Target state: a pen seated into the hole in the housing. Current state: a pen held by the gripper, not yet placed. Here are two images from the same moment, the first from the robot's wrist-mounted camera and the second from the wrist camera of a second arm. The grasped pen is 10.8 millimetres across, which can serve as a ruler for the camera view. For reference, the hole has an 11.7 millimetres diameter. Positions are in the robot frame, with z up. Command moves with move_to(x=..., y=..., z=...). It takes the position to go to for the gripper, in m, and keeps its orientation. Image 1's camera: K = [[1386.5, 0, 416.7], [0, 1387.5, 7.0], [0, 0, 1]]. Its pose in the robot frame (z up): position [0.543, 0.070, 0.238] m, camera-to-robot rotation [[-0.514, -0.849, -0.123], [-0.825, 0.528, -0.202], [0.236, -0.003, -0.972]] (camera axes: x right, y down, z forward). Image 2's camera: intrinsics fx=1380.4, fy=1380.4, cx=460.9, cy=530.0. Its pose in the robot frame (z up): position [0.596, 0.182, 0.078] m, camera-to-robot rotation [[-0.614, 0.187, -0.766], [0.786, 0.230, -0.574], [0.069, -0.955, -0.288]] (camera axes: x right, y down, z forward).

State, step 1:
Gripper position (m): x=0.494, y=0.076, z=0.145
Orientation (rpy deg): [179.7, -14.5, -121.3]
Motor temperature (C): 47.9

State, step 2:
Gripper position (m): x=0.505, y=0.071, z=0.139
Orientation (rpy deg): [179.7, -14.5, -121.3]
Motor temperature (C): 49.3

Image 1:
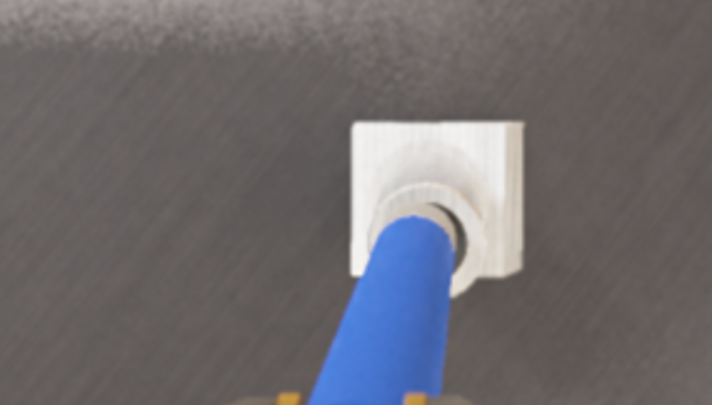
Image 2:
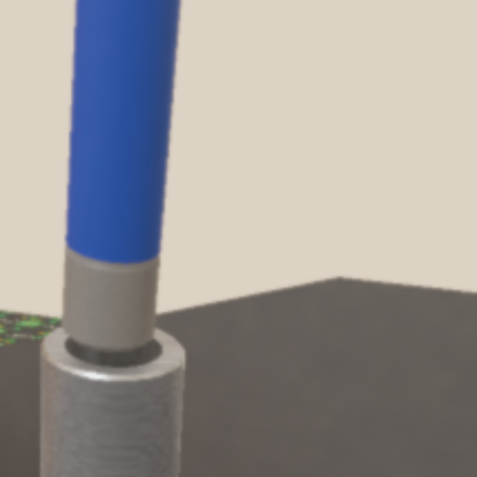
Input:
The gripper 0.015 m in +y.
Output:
move_to(x=0.505, y=0.086, z=0.139)
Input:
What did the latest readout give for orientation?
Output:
[179.7, -14.5, -121.3]
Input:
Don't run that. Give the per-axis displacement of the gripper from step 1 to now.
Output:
x=0.011, y=-0.005, z=-0.006
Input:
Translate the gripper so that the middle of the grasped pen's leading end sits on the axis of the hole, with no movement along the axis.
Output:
move_to(x=0.504, y=0.070, z=0.139)
